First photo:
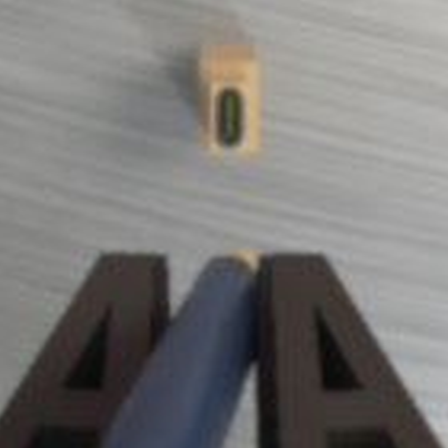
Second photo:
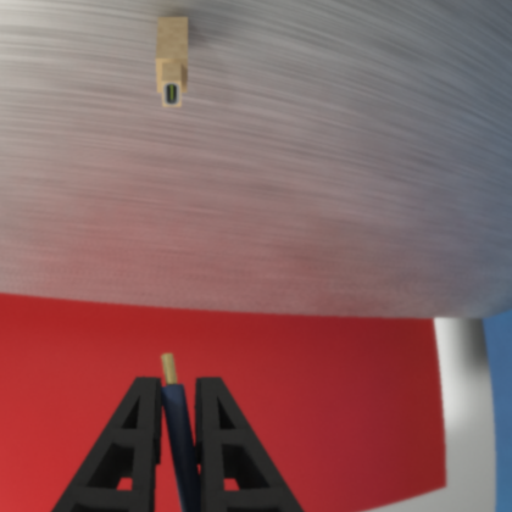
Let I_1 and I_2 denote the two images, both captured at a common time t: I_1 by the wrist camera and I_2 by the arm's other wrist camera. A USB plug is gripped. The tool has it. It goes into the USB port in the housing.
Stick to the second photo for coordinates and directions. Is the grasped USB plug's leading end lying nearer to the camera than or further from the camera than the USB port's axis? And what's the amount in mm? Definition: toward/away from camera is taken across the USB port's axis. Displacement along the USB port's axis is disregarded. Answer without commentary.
Nearer, 0.2 mm
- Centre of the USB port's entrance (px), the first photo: (229, 117)
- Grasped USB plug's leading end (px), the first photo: (240, 286)
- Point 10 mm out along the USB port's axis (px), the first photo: (230, 131)
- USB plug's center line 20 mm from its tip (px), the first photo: (202, 371)
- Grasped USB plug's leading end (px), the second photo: (167, 355)
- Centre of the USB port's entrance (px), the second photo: (171, 94)
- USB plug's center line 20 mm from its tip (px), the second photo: (181, 442)
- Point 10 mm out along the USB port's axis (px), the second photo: (171, 118)
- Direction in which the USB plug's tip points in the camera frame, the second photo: [-0.16, -0.92, 0.36]
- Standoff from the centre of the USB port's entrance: 77.0 mm
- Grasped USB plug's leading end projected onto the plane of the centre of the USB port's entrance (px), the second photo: (171, 93)
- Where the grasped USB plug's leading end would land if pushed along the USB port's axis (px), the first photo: (229, 119)
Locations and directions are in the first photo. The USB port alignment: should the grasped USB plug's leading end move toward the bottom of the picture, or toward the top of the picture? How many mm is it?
Up, 0.2 mm
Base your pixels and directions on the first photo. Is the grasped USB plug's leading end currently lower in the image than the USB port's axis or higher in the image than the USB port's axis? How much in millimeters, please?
Lower, 0.2 mm
